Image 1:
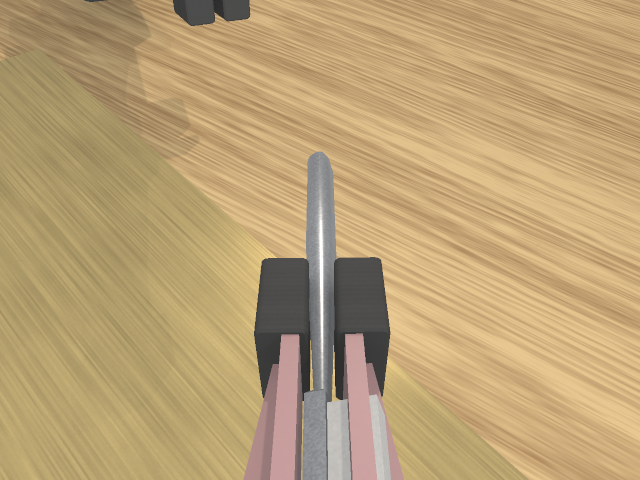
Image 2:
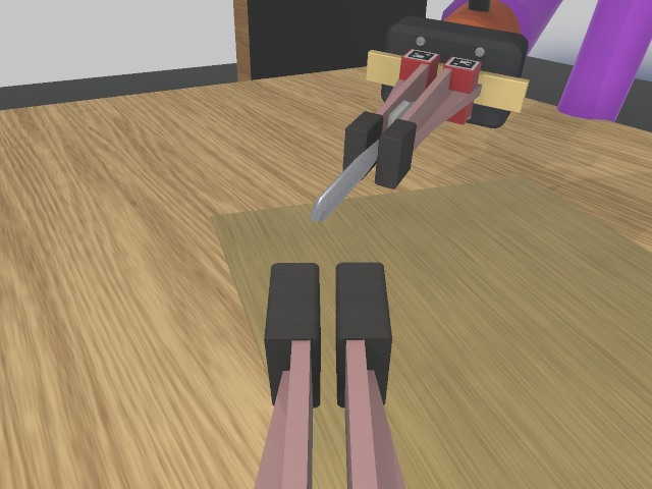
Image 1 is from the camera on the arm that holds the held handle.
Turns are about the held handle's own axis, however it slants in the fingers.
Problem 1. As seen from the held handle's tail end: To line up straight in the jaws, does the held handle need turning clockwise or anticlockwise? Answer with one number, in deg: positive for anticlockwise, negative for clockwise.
-15
